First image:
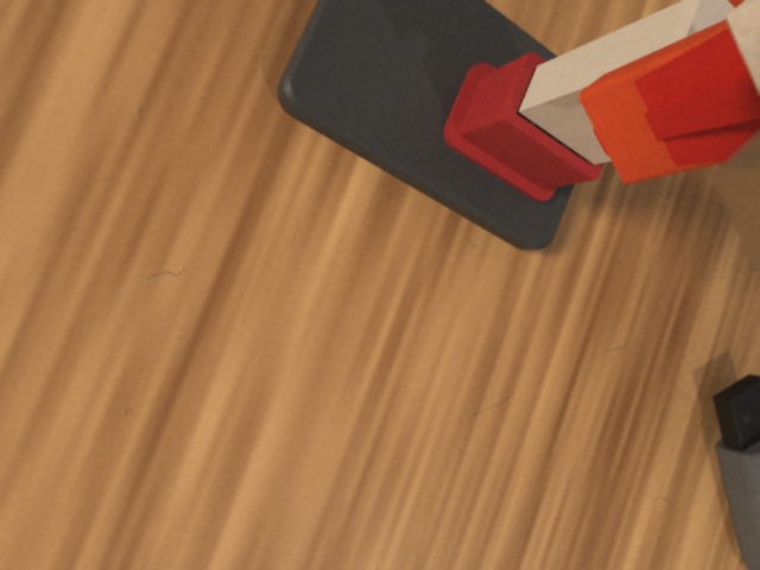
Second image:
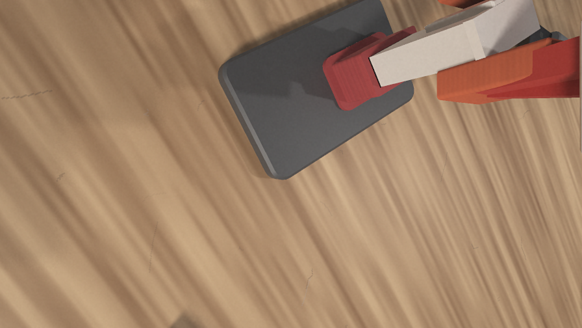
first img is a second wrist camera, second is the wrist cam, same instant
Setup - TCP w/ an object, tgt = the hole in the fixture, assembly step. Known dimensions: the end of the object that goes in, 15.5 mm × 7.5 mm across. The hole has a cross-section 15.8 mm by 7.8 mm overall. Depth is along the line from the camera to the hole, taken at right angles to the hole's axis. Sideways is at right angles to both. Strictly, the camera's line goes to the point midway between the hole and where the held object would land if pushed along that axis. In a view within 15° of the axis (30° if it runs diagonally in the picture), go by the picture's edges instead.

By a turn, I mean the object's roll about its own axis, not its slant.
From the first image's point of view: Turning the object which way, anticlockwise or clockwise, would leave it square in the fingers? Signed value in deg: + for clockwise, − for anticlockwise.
31

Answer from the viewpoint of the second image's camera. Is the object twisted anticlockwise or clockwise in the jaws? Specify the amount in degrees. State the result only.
31° anticlockwise

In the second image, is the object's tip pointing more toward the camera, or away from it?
away

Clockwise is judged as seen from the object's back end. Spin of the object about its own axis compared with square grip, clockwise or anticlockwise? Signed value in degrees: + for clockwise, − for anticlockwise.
-31
